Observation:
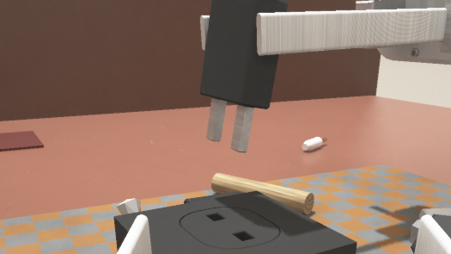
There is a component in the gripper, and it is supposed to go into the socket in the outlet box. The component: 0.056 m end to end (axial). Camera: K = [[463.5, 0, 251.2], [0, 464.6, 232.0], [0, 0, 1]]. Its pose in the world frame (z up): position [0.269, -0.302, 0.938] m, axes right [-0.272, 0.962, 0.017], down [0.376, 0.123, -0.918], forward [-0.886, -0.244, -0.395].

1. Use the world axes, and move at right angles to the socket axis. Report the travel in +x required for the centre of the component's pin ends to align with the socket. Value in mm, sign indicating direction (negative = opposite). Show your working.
Move right ≈ 1.3 mm, along [-0.32, 0.95, 0.00]
Move away from the camera ≈ -28.0 mm, along [-0.95, -0.32, 0.00]
x: 1.3 × -0.32 + -28.0 × -0.95 = 26.2 mm
=> 26.2
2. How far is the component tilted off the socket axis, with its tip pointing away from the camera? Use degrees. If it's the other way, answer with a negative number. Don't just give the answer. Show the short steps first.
If it were straight, the component would be seen about 77° from end-on
It's seen about 82° from end-on
Its back end leans 82 - 77 = 5° away from the camera, so its tip points towards the camera
=> -5
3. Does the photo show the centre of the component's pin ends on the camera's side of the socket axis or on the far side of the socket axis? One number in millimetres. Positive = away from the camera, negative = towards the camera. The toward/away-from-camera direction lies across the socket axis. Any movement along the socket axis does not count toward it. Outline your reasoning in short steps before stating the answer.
Tip at (225, 145), socket at (228, 225)
Gap along the axis ≈ 25.0 mm
Pushed straight in, it lands at (225, 201)
Its miss has a component of 24.1 px away from the camera
Scale that way ≈ 0.86 px/mm
Offset = 24.1 / 0.86 = 28.0 mm
=> 28.0
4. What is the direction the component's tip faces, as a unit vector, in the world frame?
[0.13, -0.12, -0.98]
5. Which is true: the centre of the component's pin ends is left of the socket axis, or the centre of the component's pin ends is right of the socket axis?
Left
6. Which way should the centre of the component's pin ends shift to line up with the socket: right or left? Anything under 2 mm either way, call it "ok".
ok
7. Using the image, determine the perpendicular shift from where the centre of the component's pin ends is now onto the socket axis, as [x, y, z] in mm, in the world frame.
[26.1, 10.2, 0.0]
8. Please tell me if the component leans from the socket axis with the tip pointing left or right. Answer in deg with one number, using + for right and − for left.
-9
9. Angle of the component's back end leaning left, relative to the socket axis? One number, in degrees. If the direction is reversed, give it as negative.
-9
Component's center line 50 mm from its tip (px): (245, 17)
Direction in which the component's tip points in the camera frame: [-0.17, 0.94, 0.30]
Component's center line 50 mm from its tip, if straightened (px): (224, 14)
